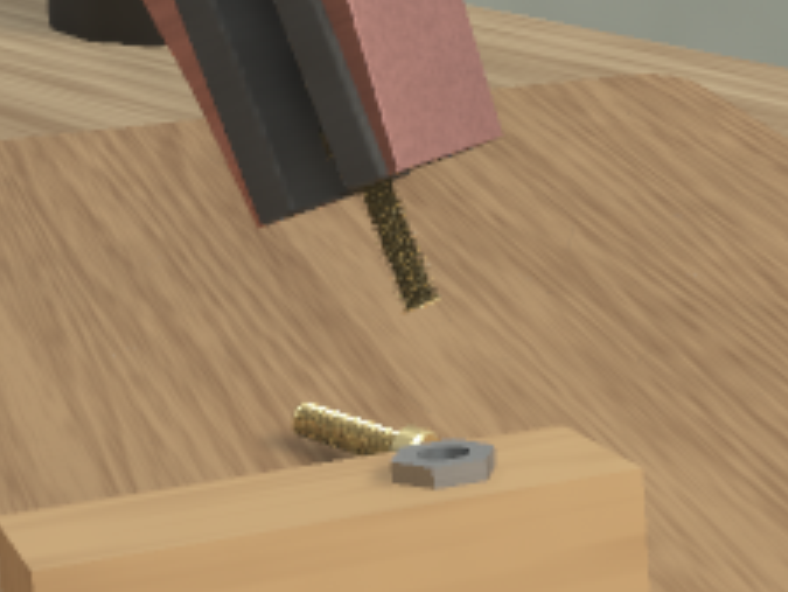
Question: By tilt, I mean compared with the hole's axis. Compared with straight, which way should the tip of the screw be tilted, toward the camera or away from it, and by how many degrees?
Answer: Away from the camera, 10°
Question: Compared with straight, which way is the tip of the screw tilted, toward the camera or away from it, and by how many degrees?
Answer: Toward the camera, 10°
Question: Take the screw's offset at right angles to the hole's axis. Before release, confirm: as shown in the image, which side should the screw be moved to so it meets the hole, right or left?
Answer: Right
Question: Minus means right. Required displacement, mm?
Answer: -1 mm
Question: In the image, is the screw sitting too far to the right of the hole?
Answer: No
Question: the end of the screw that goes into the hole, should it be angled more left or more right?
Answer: left
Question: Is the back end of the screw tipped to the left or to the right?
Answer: left
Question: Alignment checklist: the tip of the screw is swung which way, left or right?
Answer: right
